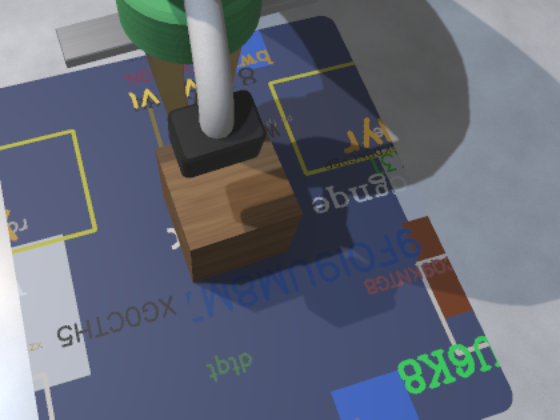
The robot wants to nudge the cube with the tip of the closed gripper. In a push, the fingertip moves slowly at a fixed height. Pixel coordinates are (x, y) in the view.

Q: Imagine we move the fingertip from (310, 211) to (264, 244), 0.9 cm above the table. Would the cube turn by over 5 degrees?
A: Yes.

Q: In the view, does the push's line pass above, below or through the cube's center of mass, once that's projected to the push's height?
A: Below it

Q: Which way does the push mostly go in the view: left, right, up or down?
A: left
